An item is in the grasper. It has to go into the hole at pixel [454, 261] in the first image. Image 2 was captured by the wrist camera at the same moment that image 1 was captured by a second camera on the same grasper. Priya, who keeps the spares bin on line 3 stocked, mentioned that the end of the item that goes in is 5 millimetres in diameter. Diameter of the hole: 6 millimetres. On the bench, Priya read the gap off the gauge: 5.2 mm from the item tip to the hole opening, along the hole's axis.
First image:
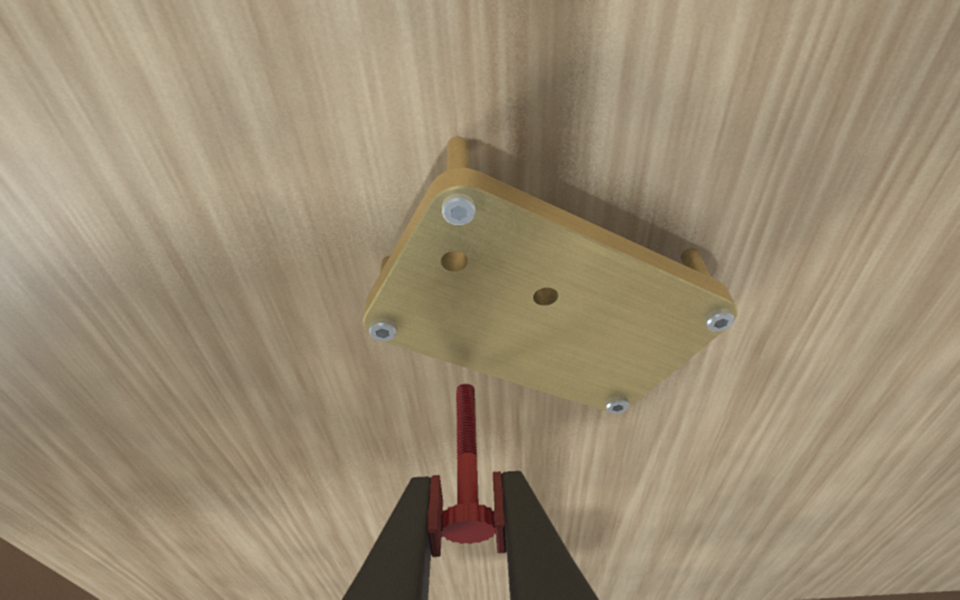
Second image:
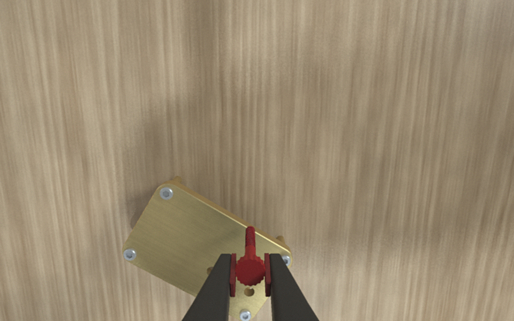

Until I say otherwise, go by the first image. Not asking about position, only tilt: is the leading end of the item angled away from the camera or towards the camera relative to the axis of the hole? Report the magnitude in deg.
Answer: 0°
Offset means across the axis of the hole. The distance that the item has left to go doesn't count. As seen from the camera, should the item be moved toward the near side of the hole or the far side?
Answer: near
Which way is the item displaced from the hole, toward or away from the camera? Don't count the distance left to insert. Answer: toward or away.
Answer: away
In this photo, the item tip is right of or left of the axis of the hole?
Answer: right
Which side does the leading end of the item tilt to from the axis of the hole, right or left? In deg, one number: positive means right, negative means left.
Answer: 0
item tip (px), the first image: (465, 388)
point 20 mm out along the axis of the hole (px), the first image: (454, 329)
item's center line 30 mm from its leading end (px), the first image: (467, 498)
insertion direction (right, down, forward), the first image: [-0.04, -0.71, 0.71]
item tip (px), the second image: (250, 230)
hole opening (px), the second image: (249, 291)
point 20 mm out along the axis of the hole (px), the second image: (249, 317)
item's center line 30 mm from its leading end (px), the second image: (250, 262)
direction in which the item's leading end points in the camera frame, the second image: [-0.02, -0.22, 0.98]
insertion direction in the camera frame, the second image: [-0.02, -0.22, 0.98]
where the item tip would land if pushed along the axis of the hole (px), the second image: (250, 225)
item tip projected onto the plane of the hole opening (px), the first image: (465, 372)
